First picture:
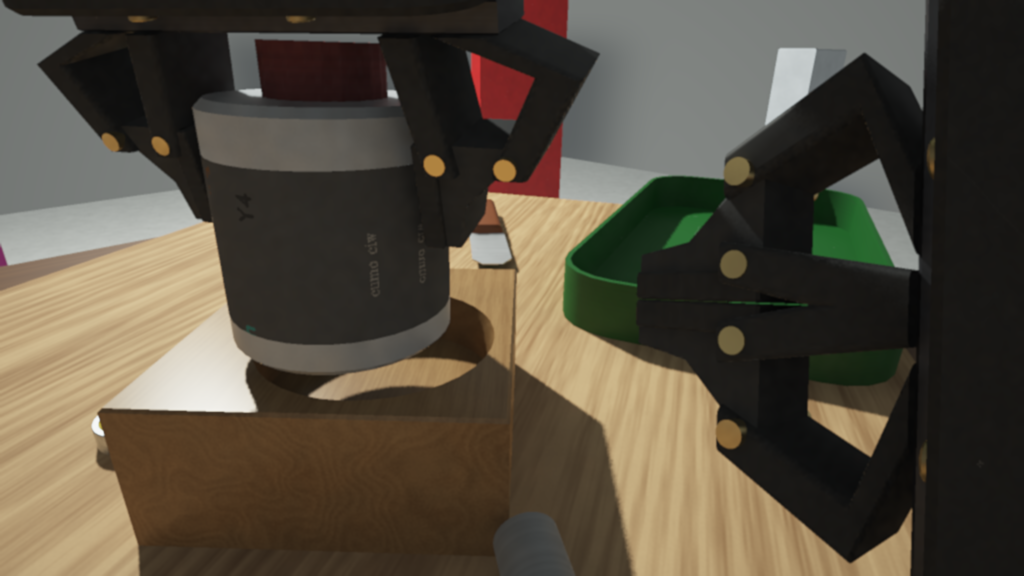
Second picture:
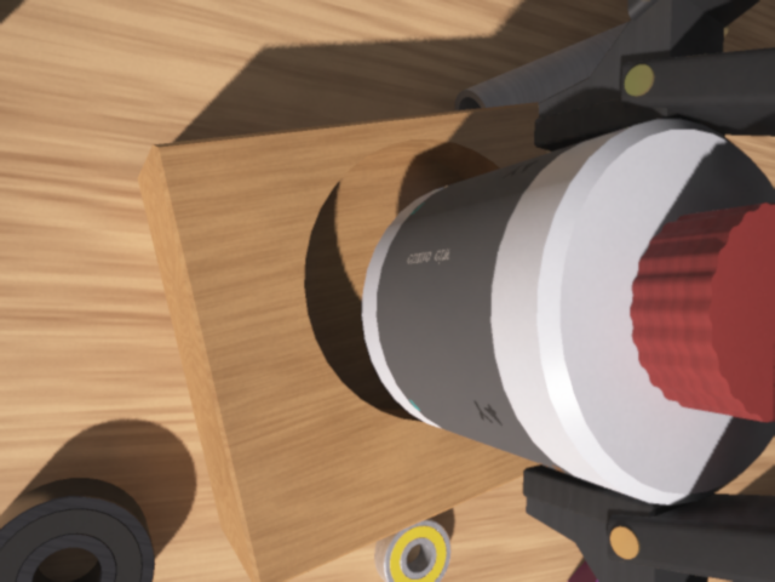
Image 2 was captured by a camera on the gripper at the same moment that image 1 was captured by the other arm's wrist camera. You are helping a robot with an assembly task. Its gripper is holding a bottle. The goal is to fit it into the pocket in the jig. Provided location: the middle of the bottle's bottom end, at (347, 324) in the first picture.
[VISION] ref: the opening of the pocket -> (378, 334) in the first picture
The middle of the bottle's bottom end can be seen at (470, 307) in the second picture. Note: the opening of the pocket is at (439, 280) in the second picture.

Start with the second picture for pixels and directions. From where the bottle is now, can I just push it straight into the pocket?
Not yet. Move the bottle 6.3 mm toward the top of the picture and 5.6 mm to the near side. Then guide it straight in.

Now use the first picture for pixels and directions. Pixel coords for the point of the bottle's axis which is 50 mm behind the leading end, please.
(330, 141)

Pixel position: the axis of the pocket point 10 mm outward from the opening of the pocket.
(375, 303)

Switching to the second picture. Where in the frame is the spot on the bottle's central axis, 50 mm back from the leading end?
(642, 310)

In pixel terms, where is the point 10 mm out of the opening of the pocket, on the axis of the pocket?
(461, 280)

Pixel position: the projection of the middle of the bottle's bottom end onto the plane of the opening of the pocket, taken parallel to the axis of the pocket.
(458, 307)

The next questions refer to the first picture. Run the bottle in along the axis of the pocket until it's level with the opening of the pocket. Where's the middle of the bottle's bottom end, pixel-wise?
(348, 340)
